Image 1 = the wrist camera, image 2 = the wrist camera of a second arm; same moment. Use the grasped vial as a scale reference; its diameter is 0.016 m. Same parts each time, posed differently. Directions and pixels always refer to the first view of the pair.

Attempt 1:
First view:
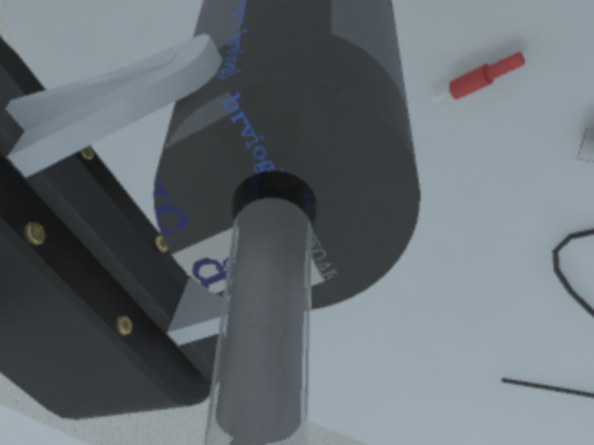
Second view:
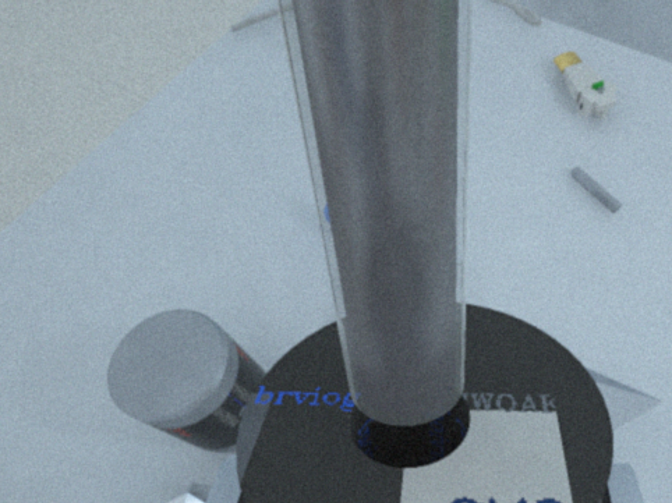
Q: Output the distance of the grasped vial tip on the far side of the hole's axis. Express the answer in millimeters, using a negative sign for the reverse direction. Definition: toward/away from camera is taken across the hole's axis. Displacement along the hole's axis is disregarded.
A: 0.0
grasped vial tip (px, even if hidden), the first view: (272, 230)
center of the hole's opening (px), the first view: (274, 209)
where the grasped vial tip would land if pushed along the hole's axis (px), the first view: (274, 209)
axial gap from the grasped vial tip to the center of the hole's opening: 6.8 mm

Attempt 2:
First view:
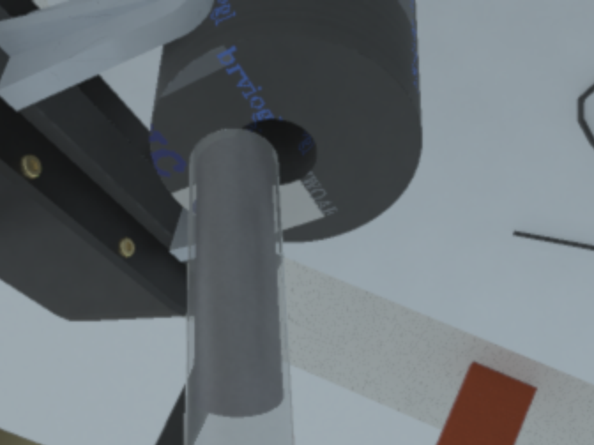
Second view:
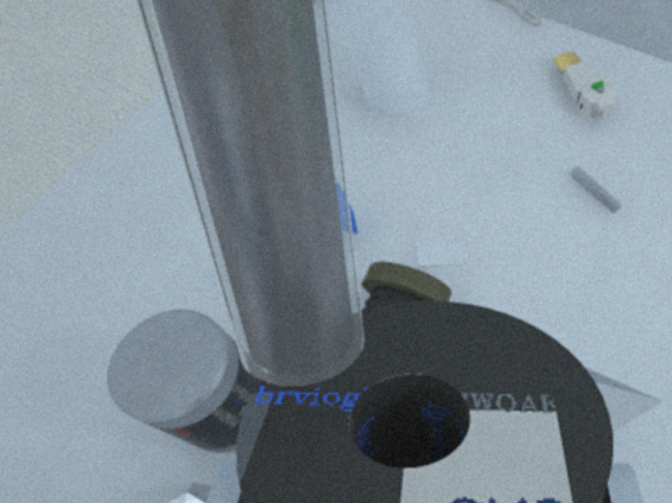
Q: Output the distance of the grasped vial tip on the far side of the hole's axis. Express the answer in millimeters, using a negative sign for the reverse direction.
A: -11.1
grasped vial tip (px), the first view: (233, 161)
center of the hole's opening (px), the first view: (273, 154)
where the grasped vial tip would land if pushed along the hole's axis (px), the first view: (238, 106)
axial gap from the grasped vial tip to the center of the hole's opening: 13.3 mm
